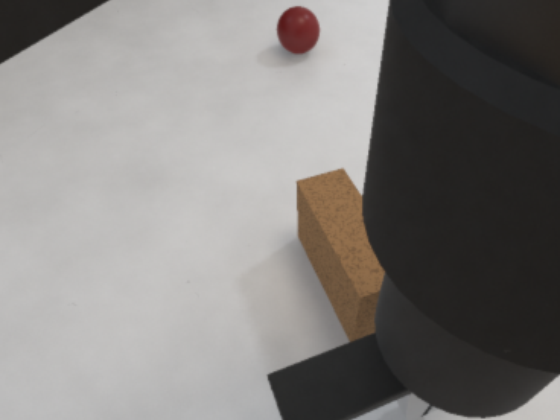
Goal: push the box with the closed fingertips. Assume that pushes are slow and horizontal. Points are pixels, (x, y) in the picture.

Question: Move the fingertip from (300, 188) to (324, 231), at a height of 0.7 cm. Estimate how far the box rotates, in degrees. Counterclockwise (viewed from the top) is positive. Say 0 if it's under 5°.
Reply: 0

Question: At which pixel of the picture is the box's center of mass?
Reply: (347, 253)
